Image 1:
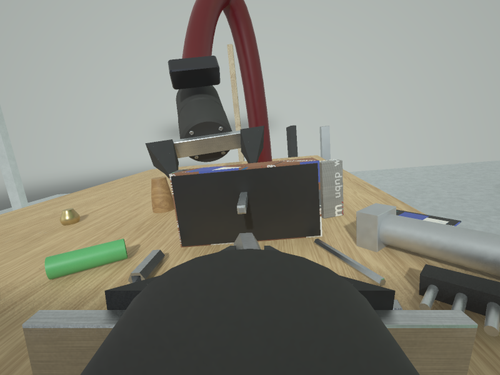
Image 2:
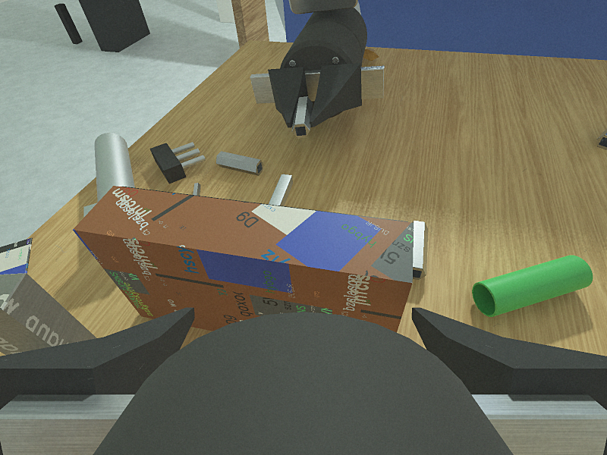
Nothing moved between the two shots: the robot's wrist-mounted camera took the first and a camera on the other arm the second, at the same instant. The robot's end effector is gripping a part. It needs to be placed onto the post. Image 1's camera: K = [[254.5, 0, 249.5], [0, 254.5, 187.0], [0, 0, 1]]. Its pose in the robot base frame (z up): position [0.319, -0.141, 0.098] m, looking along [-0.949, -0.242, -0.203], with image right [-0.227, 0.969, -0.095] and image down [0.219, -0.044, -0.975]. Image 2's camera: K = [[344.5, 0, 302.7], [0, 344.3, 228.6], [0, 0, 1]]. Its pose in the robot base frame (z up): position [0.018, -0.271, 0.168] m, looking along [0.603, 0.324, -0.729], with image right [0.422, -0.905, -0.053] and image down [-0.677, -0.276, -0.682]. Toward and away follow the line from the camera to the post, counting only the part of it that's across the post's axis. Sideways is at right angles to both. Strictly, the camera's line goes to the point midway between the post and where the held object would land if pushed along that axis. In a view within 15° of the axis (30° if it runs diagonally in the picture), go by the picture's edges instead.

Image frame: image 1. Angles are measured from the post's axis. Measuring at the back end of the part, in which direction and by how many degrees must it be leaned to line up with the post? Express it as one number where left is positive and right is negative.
+9°
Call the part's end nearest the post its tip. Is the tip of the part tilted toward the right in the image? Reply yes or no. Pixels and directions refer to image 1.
no
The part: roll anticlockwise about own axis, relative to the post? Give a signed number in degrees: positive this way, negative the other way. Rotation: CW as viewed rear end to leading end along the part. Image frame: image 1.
-6
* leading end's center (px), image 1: [245, 243]
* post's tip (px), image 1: [241, 210]
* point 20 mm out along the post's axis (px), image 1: [239, 219]
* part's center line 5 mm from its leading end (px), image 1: [247, 246]
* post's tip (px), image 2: [287, 177]
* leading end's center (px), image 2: [300, 131]
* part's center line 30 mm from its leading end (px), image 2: [303, 108]
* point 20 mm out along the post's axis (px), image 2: [296, 157]
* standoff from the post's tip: 52 mm
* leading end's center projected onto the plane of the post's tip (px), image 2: [279, 179]
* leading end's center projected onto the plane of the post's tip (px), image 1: [248, 212]
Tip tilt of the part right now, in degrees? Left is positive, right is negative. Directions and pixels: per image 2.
-9°
